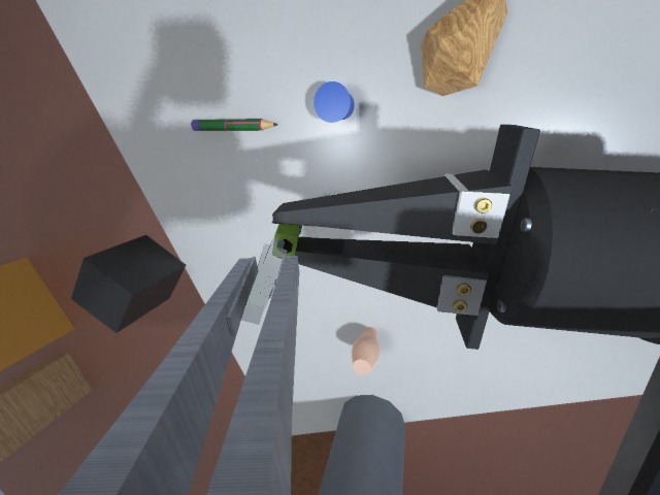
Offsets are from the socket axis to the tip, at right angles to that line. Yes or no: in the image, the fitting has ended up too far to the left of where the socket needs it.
Yes

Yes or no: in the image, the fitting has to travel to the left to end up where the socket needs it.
No

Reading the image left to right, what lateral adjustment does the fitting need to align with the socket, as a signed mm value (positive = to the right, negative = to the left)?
+3.0 mm

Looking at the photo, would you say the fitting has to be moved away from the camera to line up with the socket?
Yes

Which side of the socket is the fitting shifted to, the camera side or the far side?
The camera side, 1.8 mm.

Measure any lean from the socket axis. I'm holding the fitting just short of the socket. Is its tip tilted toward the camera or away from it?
Away from the camera.

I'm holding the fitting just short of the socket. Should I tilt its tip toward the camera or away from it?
Toward the camera.

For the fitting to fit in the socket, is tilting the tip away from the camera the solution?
No

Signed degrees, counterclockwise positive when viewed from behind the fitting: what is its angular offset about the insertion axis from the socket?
-7

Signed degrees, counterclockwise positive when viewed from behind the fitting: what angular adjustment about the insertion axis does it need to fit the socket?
+7

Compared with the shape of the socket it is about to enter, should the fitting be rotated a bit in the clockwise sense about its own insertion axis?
No
